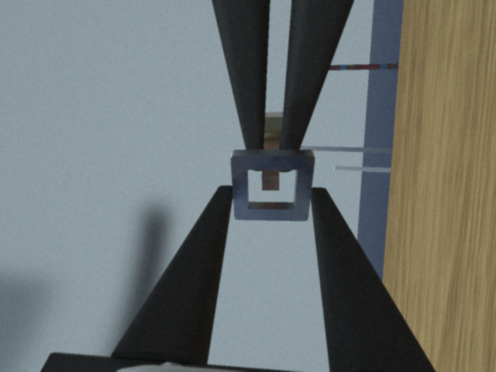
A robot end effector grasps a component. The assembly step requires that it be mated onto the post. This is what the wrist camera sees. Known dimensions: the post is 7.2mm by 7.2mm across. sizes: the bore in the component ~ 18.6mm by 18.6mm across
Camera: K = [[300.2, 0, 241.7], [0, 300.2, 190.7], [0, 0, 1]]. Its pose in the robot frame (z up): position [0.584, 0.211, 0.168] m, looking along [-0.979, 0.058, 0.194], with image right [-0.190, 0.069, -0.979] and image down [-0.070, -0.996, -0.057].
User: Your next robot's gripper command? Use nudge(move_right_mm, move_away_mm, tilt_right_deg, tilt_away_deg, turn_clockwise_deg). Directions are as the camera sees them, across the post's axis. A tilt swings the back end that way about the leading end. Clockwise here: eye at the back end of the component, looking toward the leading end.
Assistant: nudge(-0.3, 1.3, -1, 0, -2)

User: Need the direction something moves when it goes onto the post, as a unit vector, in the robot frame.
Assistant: [-0.77, 0.63, 0.10]

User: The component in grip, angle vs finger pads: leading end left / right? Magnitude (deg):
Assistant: Left, 1°

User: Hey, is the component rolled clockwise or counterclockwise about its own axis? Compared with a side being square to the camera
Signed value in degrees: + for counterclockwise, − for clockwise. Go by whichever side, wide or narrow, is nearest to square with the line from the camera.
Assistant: -2

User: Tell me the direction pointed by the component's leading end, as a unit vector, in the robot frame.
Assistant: [-0.77, 0.62, 0.12]

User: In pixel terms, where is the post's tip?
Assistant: [270, 183]

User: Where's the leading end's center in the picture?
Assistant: [271, 183]

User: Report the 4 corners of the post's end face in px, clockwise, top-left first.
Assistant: [261, 176], [279, 176], [279, 190], [262, 190]

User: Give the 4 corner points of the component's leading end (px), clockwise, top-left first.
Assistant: [231, 149], [313, 149], [306, 213], [235, 212]

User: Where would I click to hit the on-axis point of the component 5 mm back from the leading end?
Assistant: [271, 190]

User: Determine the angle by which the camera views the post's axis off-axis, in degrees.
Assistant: 34°

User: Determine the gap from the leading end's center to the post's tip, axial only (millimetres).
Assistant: 1.9 mm

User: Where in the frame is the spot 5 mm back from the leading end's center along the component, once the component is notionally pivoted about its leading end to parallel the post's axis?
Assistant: [271, 190]

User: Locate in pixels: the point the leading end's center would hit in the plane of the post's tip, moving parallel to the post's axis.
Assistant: [271, 180]
